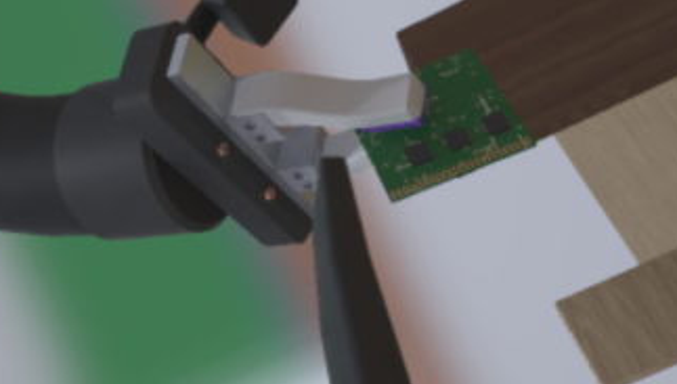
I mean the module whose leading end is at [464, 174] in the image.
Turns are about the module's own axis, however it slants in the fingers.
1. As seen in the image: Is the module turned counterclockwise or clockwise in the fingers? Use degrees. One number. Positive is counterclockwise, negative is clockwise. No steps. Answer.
-16
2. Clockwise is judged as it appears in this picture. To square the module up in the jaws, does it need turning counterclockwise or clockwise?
Counterclockwise
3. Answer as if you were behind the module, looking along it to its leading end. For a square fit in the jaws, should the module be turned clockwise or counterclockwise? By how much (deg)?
Clockwise, 16 deg
